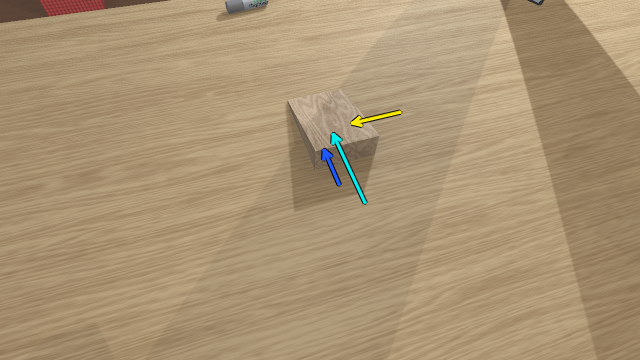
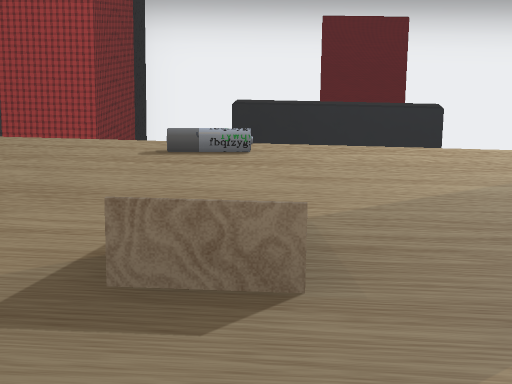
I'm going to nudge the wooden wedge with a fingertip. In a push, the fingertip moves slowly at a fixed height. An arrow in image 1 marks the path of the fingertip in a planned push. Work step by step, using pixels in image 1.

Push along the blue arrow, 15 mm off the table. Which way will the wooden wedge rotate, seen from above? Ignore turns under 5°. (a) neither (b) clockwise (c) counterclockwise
Center of mass: (333, 129)
Path: (339, 184) to (324, 150)
Looking along the push, its line passes 18 mm left of the center of mass.
Pushing on the left turns it clockwise.
Answer: b
